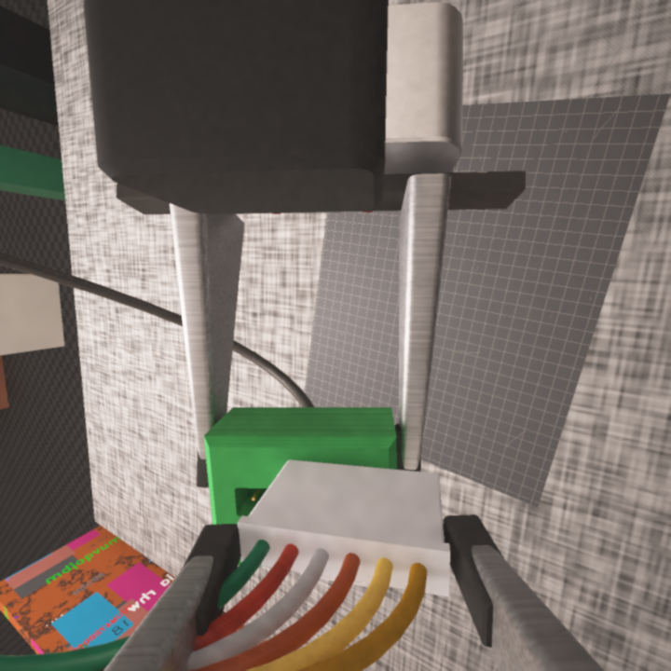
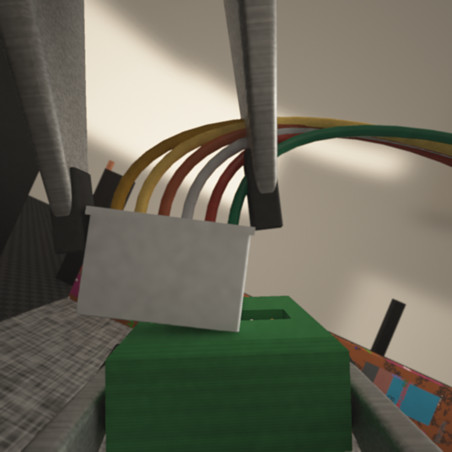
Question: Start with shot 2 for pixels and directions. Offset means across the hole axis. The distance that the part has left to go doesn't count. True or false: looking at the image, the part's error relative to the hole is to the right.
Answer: False
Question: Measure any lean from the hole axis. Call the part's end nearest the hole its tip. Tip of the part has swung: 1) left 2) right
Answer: 1
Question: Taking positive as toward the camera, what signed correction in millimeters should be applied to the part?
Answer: -7.3 mm
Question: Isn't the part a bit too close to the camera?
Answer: Yes
